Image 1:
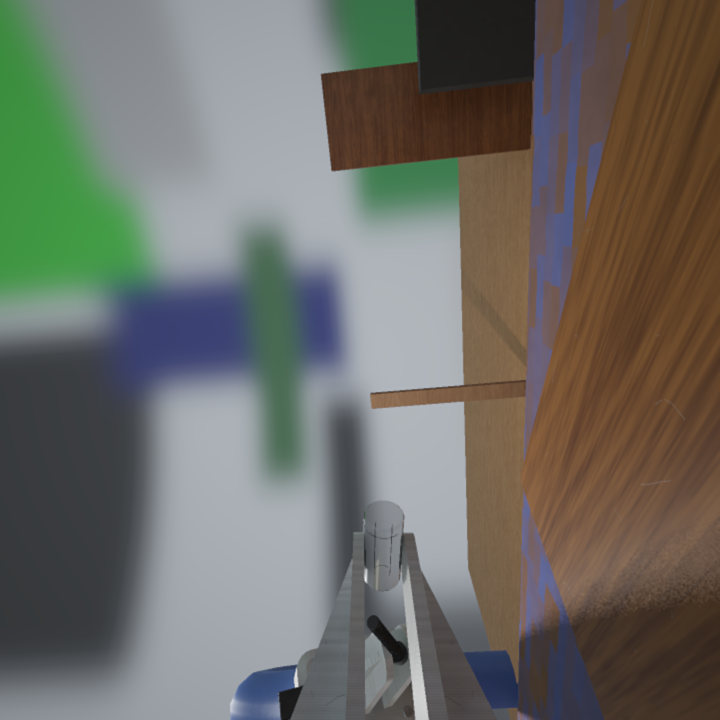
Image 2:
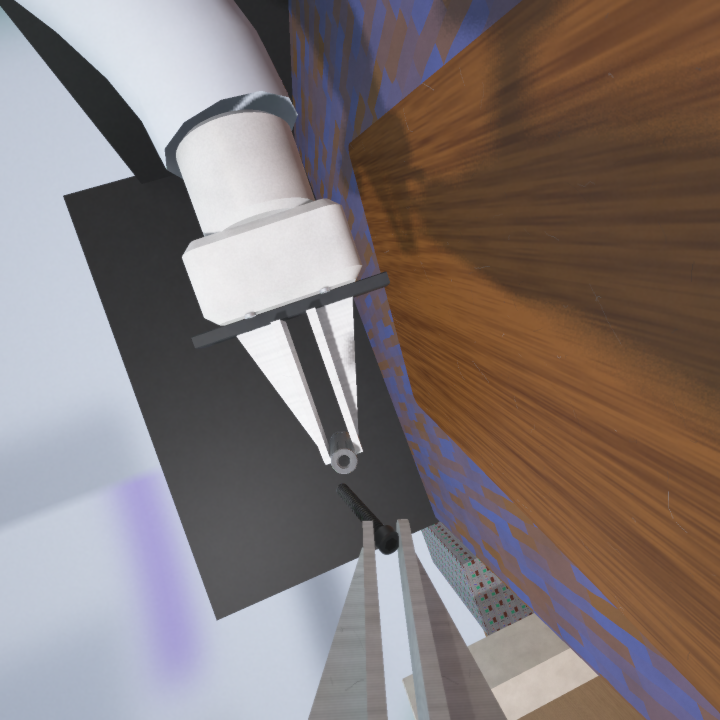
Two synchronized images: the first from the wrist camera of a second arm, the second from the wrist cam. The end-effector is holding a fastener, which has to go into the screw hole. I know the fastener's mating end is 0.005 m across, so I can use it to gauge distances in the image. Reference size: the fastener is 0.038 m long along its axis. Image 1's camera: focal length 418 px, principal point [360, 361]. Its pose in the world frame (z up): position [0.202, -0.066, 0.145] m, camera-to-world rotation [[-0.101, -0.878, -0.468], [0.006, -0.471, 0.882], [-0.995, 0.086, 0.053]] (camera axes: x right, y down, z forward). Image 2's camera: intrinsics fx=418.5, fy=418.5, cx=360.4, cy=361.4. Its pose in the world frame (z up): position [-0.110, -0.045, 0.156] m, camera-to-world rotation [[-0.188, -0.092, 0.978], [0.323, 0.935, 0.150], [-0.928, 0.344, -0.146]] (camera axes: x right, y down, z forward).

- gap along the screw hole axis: 27.1 mm
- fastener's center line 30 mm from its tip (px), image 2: [378, 530]
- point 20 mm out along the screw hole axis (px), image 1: [380, 610]
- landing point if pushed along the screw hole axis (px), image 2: [338, 463]
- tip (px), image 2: [341, 488]
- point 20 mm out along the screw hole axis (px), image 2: [347, 479]
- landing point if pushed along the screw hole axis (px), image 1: [373, 574]
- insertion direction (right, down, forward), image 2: [-0.09, -0.13, 0.99]
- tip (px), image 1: [372, 622]
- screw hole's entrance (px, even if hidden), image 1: [381, 574]
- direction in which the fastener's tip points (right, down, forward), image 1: [-0.32, -0.73, -0.60]
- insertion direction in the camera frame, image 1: [0.00, -0.88, -0.47]

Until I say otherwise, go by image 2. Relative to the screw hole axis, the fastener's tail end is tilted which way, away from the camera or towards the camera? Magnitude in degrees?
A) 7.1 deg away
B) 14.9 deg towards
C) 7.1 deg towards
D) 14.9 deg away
A

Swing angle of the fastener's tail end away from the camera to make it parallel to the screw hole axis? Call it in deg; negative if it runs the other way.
-7.1
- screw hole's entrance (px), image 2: [344, 461]

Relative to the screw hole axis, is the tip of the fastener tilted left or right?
left

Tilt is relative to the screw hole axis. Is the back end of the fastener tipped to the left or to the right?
right

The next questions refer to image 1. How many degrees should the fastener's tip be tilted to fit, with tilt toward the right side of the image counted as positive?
17.6°

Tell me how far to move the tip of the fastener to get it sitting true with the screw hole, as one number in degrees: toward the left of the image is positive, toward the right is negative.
-17.6°

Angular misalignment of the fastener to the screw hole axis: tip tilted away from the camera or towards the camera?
towards

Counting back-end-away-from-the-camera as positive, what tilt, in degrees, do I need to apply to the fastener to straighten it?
-12.3 degrees
